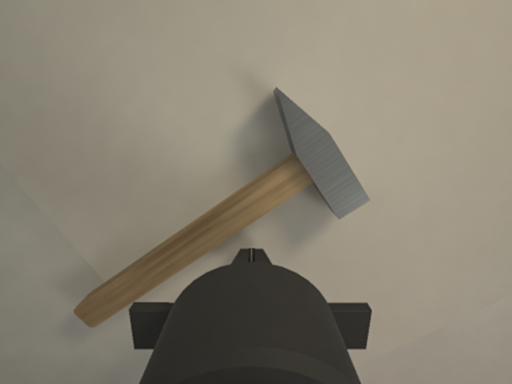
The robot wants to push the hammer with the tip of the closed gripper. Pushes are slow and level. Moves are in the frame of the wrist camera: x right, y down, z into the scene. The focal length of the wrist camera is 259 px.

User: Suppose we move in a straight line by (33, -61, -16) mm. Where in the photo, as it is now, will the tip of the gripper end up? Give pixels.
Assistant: (304, 165)

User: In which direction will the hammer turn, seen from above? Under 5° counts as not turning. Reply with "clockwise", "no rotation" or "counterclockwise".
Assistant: clockwise

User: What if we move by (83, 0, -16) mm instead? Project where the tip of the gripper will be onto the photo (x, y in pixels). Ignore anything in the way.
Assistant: (384, 263)

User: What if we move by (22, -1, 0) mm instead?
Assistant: (284, 255)

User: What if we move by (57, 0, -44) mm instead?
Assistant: (361, 278)
